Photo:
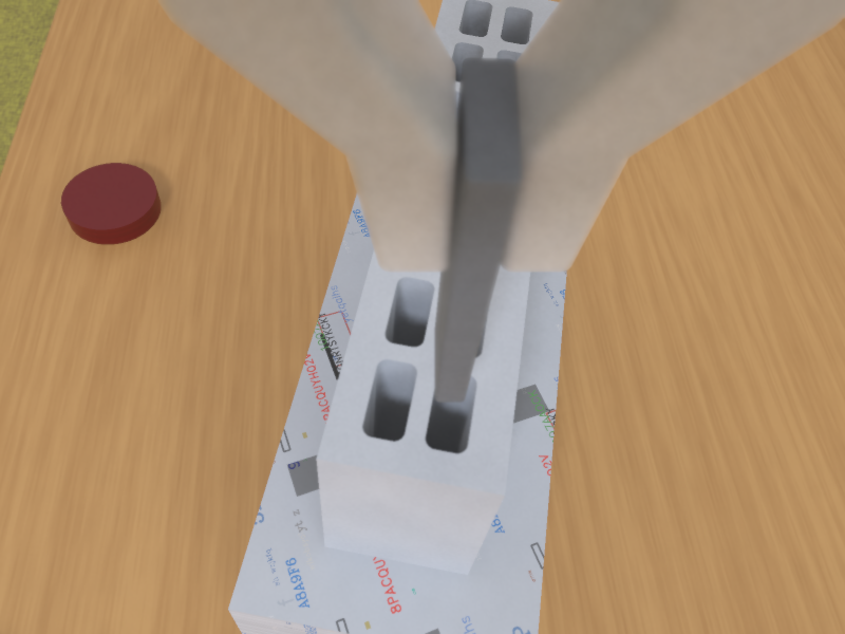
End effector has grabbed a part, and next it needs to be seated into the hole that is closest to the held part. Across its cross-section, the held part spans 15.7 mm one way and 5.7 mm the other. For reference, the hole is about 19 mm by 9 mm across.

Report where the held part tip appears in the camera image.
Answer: x=449, y=363
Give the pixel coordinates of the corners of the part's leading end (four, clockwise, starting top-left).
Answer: x=434, y=325, x=463, y=326, x=464, y=402, x=434, y=402
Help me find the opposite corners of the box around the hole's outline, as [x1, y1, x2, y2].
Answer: [423, 368, 478, 455]
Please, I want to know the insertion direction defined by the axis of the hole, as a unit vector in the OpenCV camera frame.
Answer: [-0.09, 0.56, 0.82]
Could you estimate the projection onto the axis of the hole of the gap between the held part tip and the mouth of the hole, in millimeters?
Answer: 17.2 mm
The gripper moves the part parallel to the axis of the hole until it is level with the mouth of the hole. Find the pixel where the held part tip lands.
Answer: x=440, y=404
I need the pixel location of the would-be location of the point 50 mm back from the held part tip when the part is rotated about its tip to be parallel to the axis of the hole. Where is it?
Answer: x=488, y=181
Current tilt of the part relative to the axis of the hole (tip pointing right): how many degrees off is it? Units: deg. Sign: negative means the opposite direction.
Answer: 1
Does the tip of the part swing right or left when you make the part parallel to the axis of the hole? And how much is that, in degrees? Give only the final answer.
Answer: left, 1 deg
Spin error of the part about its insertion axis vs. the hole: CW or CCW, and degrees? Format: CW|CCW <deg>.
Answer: CCW 10
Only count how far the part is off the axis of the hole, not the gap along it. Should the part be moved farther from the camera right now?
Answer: No
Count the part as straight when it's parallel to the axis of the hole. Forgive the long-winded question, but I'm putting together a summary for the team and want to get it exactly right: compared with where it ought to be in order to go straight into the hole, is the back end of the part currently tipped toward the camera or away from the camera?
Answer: Toward
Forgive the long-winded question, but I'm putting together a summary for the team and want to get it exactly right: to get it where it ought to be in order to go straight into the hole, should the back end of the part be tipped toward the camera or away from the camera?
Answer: Away
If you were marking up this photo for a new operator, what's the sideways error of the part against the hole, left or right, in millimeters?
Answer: Left, 2.6 mm
